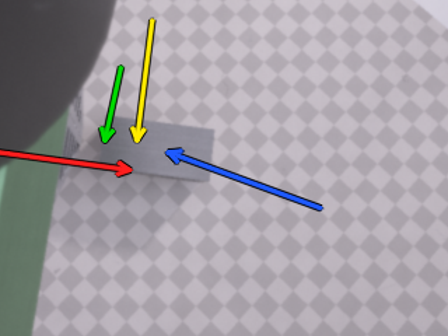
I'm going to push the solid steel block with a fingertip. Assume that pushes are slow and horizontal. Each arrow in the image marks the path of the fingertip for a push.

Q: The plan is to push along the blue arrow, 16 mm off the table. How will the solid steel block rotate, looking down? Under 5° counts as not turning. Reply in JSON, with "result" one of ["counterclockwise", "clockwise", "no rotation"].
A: {"result": "no rotation"}
